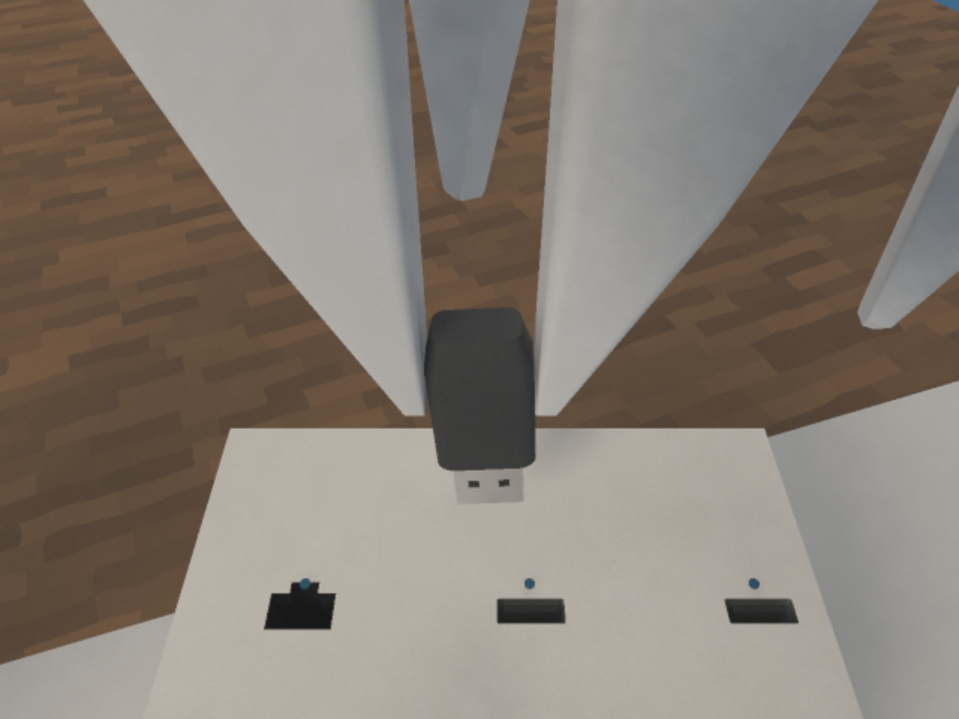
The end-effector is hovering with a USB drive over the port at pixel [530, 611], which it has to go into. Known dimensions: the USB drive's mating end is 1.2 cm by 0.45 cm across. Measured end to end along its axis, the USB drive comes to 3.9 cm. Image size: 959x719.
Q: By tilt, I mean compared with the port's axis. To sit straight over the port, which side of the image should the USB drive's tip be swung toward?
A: Left

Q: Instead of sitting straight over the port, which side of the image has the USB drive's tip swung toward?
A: Right

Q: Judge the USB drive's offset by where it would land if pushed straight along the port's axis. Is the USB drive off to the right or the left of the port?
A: It's off to the left.

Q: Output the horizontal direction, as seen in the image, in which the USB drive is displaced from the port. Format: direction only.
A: left

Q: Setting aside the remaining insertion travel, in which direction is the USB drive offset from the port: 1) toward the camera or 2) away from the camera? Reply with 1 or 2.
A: 2

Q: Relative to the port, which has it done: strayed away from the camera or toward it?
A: away

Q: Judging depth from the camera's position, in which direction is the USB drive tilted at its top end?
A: Away from the camera's position

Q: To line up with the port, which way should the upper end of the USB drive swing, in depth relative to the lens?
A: Toward the lens

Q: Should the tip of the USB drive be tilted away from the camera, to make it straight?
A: Yes
